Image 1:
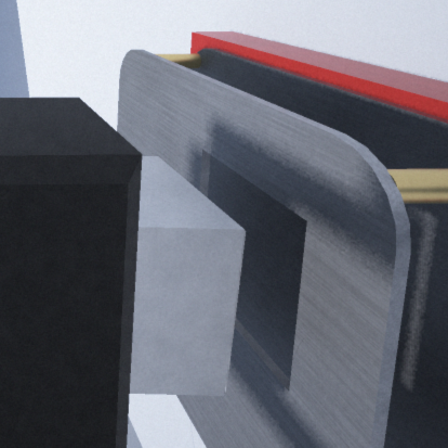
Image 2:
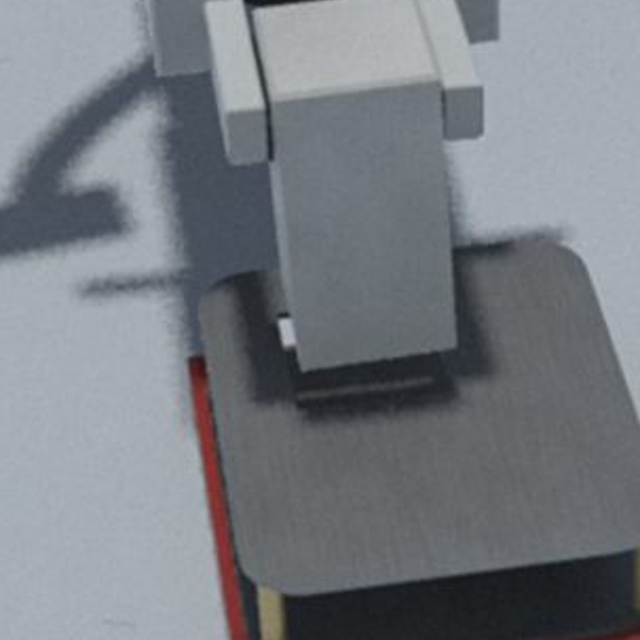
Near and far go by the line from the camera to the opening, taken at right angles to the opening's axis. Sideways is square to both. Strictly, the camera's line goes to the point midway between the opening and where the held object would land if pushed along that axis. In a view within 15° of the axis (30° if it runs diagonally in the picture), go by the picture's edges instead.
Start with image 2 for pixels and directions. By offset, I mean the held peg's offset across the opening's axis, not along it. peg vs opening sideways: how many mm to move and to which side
1.3 mm, left
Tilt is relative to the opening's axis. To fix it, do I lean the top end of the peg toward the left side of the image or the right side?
Right side
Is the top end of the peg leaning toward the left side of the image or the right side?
Left side
